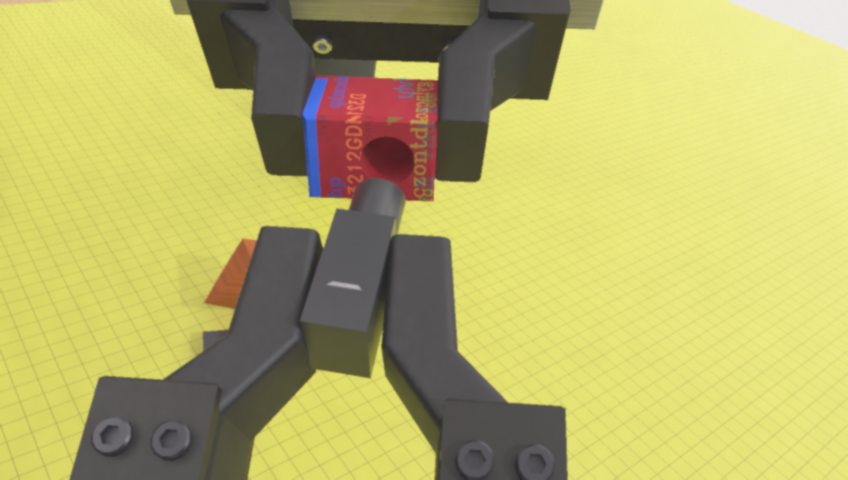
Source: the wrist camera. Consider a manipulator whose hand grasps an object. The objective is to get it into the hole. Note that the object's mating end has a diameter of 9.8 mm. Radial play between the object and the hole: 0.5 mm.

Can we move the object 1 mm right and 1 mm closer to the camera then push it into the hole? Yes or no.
No. Tilt the object's tail end 6° right and 18° closer to the camera, pivoting on its leading end. Then make that move, and push it straight in.
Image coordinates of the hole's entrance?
[387, 161]
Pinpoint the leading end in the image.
[380, 195]
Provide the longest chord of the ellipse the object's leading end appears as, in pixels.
50 px
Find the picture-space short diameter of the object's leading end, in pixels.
32 px
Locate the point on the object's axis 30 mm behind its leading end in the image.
[342, 334]
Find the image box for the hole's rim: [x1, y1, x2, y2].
[360, 136, 414, 184]
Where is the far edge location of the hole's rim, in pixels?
[384, 184]
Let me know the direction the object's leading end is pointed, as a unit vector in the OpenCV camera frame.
[0.17, -0.79, 0.59]
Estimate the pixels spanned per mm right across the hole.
5.1
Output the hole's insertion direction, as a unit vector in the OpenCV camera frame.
[0.02, -0.59, 0.81]
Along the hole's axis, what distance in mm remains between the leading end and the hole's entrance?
11 mm
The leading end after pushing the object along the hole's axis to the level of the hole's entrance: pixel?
[384, 166]
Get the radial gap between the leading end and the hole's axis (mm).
1 mm
